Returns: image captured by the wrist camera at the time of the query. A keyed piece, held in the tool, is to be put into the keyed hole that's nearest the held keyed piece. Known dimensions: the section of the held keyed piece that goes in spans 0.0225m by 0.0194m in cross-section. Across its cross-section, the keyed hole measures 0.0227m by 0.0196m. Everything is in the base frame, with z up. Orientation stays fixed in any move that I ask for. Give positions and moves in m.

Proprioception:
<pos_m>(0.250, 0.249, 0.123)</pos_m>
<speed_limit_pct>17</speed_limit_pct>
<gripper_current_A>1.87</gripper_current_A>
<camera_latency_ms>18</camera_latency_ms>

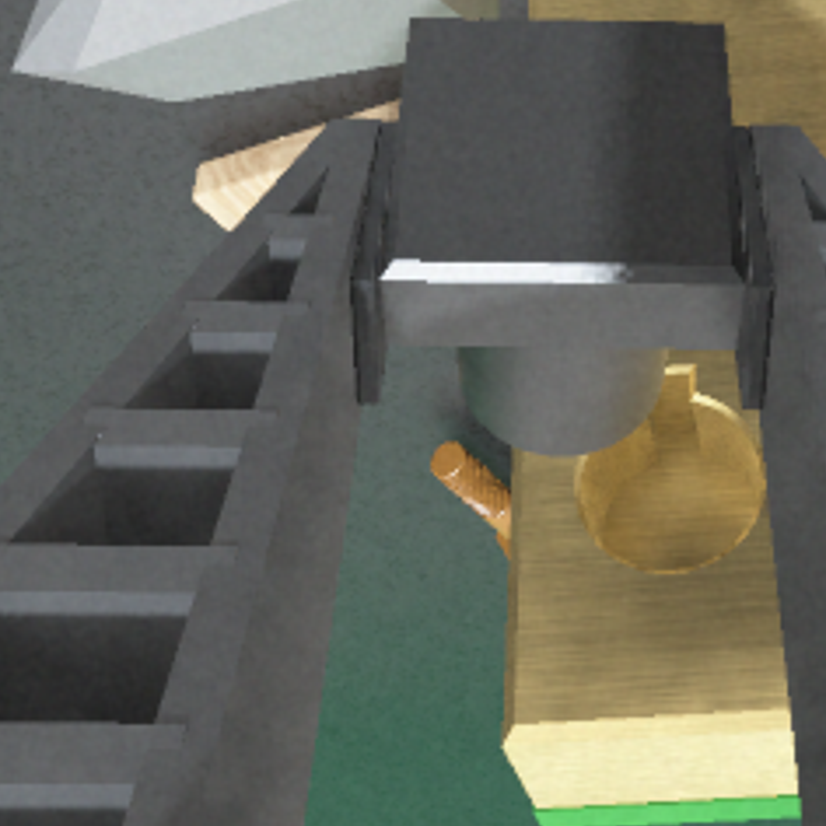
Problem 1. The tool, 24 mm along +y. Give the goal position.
(0.250, 0.273, 0.123)
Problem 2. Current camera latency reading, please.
18 ms
